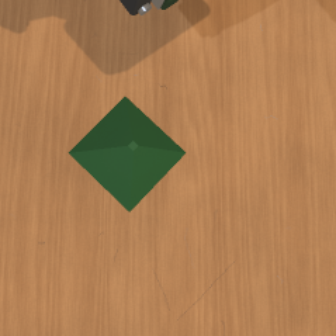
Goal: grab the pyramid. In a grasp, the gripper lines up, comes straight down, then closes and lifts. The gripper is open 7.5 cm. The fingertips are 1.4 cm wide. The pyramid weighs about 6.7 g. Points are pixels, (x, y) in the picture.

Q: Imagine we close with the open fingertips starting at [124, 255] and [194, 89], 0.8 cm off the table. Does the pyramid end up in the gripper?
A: No.
